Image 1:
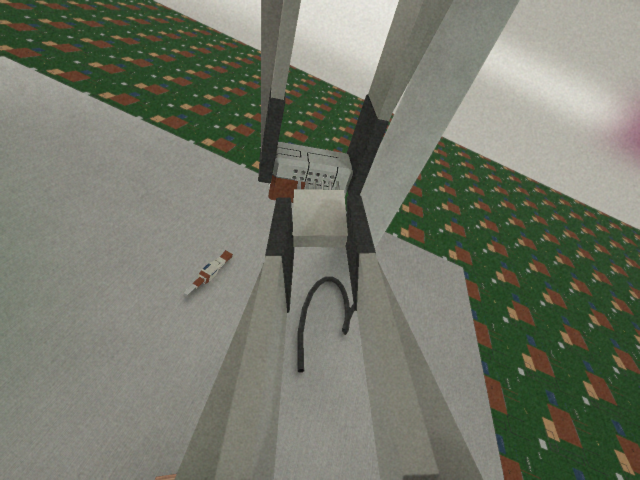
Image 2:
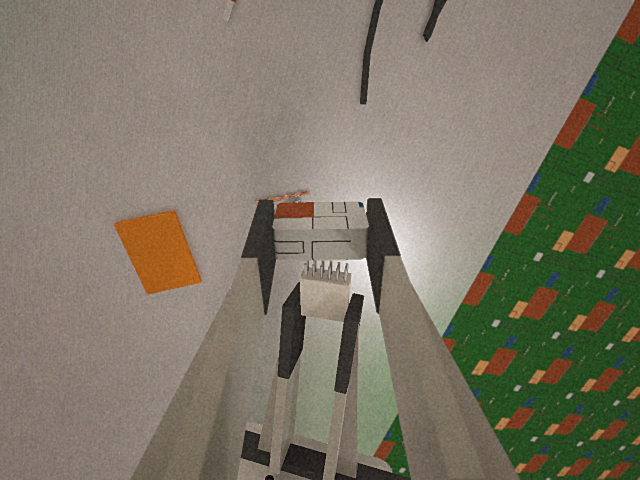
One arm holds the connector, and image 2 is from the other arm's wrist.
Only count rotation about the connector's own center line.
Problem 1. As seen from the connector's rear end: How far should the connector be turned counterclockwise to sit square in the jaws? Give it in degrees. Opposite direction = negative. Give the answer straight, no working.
4
